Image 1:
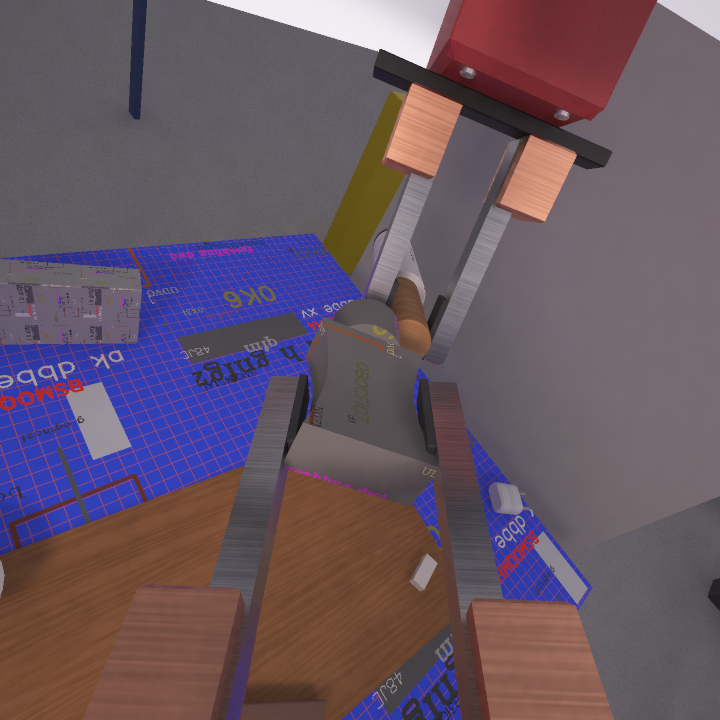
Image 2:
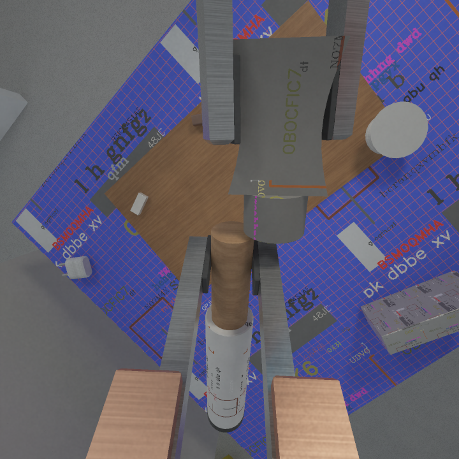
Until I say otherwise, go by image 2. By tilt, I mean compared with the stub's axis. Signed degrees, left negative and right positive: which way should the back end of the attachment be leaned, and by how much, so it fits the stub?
+3°

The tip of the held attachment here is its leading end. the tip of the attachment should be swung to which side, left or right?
left

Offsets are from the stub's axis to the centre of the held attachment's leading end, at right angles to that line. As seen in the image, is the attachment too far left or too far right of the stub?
Too far right

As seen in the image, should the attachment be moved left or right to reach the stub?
Left

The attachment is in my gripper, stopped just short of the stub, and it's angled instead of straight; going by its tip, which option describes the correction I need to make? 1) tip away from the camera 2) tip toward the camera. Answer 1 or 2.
1

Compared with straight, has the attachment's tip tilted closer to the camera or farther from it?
Closer to the camera.
